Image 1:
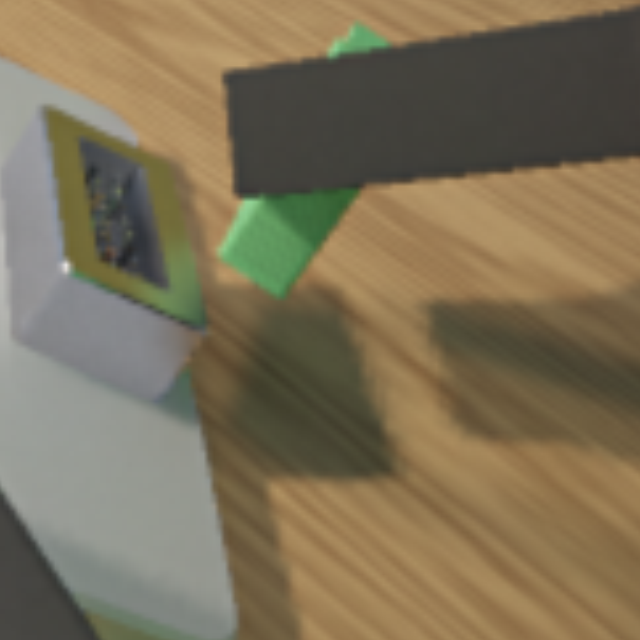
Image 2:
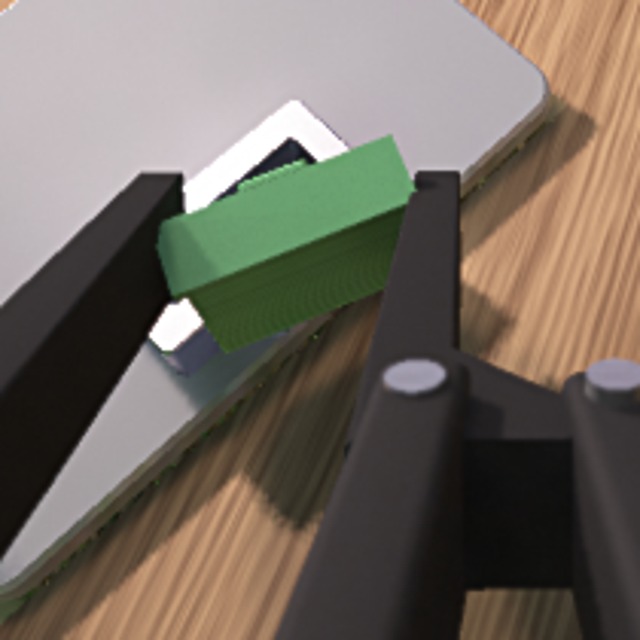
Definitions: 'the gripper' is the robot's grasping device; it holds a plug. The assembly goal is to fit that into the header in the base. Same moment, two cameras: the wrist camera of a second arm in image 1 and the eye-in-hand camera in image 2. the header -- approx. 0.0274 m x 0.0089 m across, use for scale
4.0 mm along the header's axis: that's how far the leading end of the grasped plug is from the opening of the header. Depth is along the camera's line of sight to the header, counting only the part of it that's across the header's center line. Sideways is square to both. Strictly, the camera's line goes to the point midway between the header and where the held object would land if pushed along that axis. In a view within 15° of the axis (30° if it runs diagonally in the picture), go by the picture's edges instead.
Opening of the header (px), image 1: (122, 209)
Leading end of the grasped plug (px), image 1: (268, 236)
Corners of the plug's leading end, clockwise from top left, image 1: (255, 178), (314, 217), (282, 303), (215, 257)
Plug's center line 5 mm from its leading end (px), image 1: (292, 201)
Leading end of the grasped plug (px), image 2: (316, 283)
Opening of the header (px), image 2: (234, 218)
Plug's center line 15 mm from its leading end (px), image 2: (297, 237)
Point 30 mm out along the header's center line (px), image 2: (177, 110)
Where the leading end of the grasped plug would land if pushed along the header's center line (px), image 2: (321, 294)
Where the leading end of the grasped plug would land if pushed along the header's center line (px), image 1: (248, 263)
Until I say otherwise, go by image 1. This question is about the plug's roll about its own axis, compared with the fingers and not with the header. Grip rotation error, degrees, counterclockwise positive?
+23.8°
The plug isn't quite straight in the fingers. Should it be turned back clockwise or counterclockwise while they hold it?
It should be turned back clockwise, 23.8 degrees.
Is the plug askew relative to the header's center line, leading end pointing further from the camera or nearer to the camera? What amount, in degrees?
0.0°
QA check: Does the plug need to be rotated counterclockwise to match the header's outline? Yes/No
Yes
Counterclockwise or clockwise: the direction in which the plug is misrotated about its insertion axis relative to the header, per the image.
clockwise
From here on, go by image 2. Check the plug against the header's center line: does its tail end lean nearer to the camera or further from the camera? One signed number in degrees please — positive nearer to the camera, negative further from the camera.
0.0
